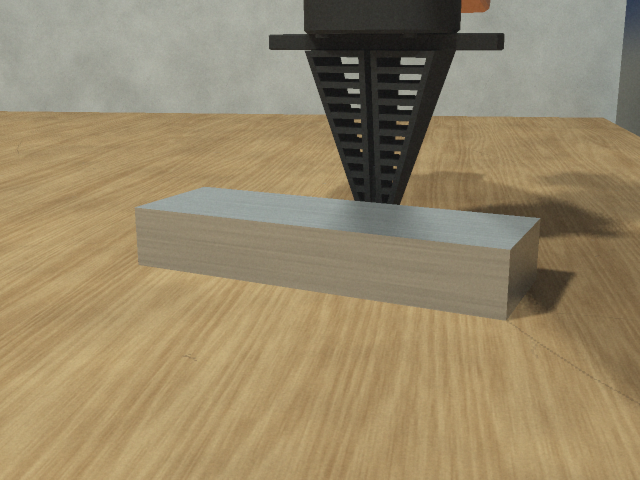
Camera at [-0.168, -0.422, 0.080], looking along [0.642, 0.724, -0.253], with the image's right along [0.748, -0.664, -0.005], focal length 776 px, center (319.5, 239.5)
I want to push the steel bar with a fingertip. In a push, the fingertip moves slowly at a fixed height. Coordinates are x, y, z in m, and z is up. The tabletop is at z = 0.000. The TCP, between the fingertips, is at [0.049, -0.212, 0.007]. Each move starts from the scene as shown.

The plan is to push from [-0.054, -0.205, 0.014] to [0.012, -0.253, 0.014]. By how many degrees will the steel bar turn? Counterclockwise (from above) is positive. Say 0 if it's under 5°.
11

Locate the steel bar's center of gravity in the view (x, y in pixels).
[330, 242]

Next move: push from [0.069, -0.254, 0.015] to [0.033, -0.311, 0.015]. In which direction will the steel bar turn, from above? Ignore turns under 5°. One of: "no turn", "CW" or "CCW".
CW

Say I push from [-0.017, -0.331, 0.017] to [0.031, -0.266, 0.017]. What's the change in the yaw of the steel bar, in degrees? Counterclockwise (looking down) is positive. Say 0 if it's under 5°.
21

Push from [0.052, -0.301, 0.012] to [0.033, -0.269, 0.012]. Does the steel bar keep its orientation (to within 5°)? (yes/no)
yes

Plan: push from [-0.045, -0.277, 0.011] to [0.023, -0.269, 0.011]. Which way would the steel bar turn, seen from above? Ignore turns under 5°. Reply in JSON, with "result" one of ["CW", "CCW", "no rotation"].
{"result": "CCW"}

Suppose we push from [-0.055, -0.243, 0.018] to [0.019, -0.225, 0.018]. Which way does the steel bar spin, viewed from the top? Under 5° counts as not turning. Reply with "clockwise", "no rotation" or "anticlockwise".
no rotation

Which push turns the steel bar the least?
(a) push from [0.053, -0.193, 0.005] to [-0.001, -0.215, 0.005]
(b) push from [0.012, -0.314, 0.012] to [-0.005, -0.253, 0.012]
(b)

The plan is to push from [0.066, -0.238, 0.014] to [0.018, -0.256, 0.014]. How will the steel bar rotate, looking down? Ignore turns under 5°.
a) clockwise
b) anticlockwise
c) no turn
a
